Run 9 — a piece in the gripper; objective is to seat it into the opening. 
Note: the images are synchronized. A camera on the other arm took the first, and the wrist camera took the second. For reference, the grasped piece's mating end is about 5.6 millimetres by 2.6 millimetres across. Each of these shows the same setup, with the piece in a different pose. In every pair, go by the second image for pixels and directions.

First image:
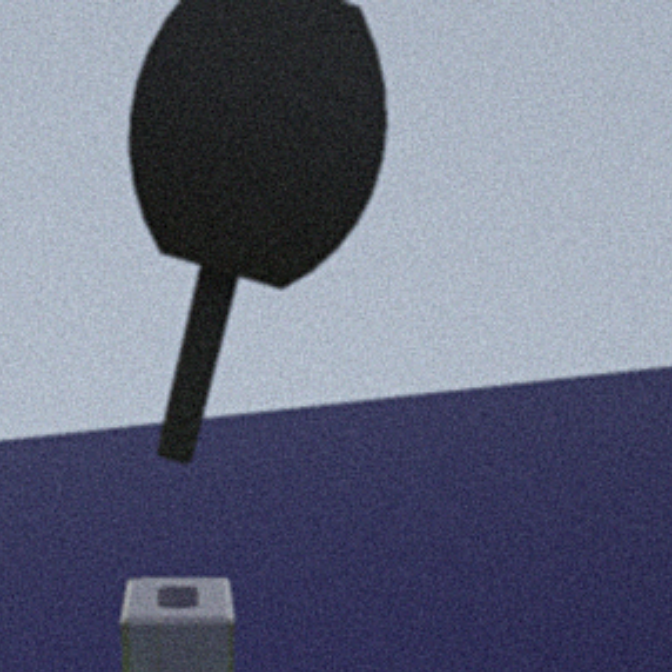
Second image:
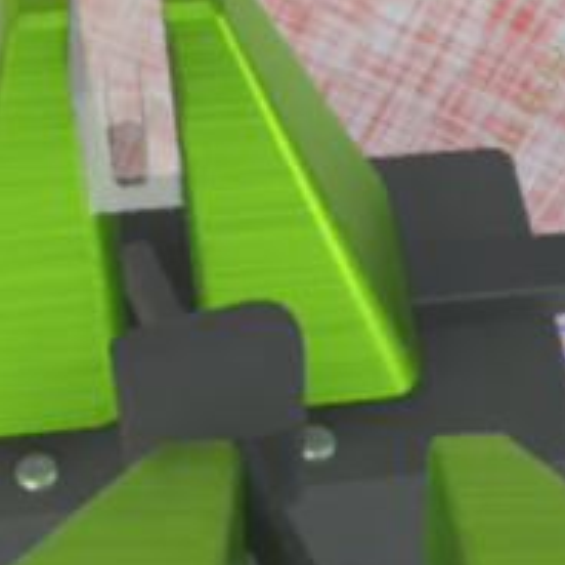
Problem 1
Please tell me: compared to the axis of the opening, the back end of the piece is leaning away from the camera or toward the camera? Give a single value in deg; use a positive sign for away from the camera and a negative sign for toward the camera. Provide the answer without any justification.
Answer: 5.1
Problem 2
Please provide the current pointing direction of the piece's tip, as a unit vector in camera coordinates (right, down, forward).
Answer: [-0.39, -0.73, 0.56]

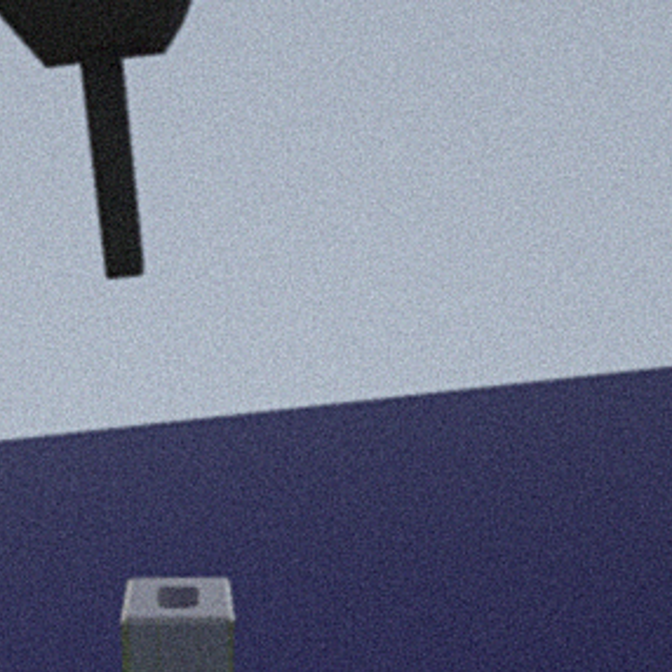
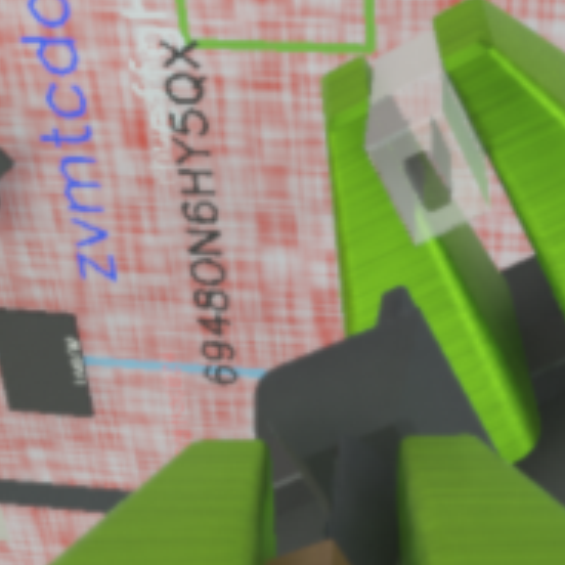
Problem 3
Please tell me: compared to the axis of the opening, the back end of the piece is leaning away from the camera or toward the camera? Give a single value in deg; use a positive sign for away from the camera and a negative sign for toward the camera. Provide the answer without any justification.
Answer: 3.6
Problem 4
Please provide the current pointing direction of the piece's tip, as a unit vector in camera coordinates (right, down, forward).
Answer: [0.12, -0.63, 0.77]

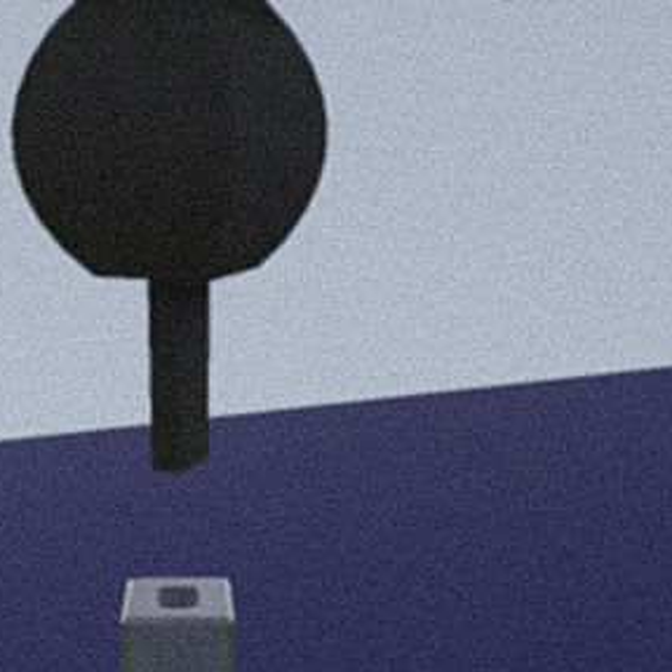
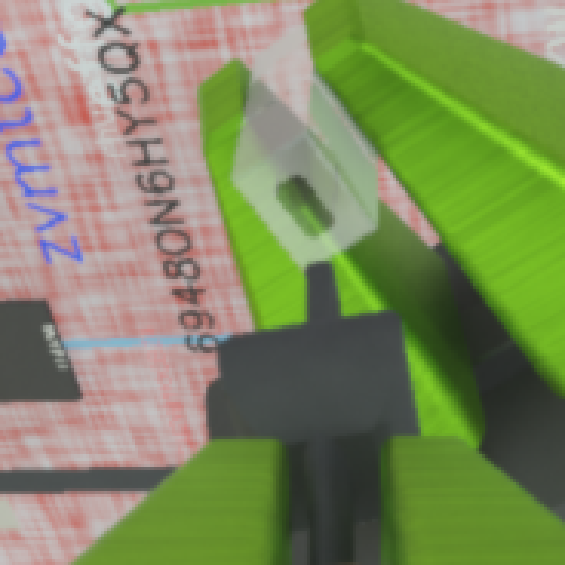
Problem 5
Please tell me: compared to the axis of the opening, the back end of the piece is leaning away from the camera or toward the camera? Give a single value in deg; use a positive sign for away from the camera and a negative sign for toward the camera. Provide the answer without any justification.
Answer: 4.0
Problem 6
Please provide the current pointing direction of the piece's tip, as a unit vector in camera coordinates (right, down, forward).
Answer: [-0.04, -0.70, 0.71]

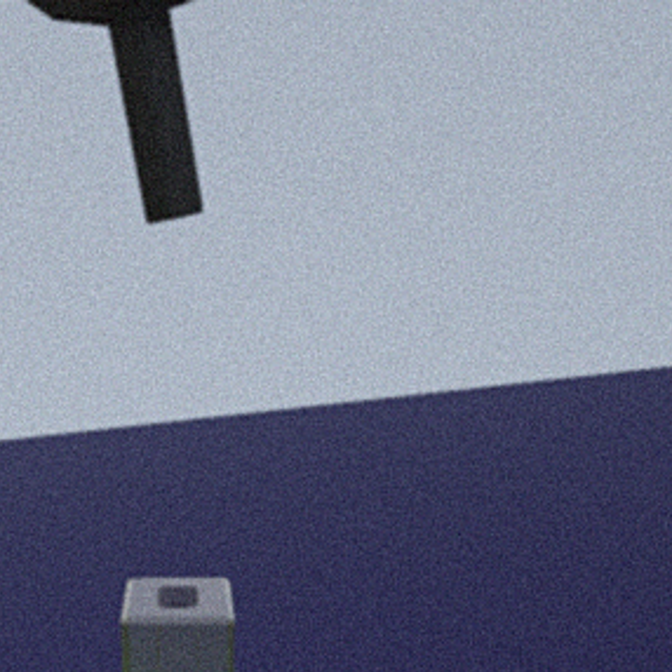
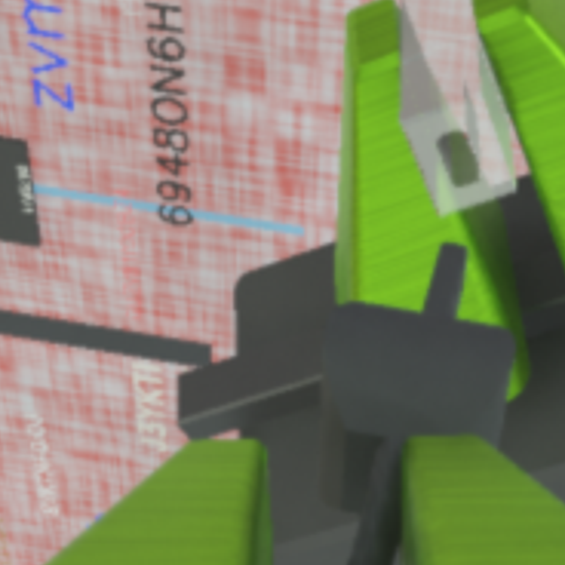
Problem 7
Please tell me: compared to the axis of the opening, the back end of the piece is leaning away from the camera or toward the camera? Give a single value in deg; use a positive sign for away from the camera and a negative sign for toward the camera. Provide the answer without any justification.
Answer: 3.5
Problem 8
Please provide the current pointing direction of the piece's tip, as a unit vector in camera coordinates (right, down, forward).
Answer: [0.21, -0.74, 0.64]

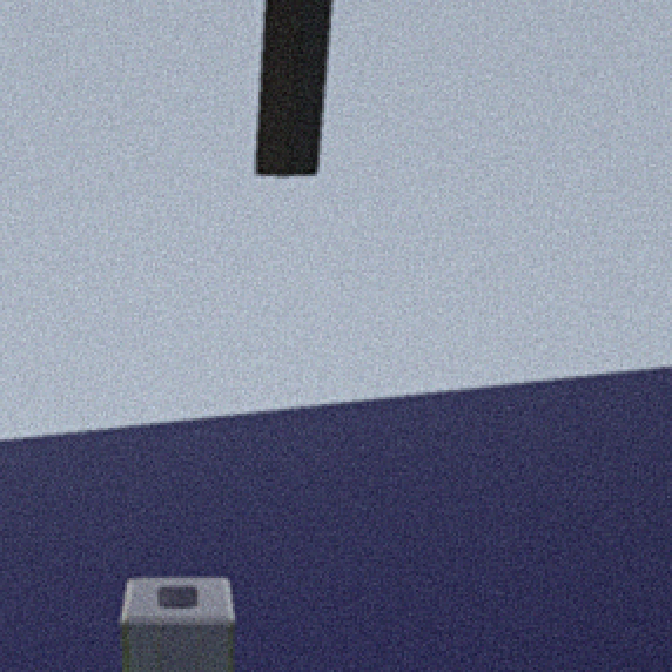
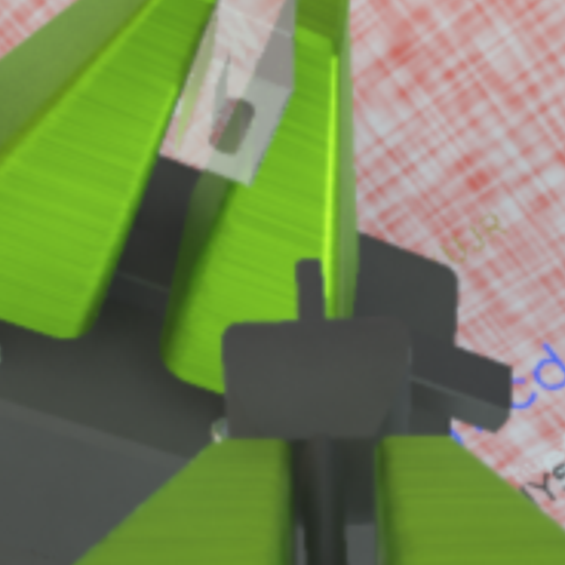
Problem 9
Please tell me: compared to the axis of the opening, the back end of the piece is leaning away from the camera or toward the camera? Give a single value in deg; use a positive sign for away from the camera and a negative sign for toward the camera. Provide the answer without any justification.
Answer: 1.3
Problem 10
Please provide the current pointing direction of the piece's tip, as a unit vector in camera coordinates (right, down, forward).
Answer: [-0.06, -0.71, 0.70]
